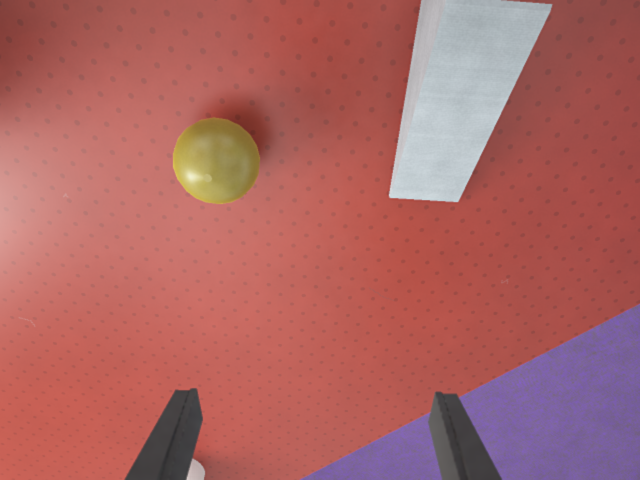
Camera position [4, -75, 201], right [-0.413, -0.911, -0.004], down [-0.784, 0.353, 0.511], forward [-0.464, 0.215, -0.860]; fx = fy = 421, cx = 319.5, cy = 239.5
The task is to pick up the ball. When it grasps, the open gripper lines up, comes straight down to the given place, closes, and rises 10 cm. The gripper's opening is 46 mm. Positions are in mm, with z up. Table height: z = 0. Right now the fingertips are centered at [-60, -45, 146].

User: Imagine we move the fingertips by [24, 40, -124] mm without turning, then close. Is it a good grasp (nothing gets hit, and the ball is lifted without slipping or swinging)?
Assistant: Yes.
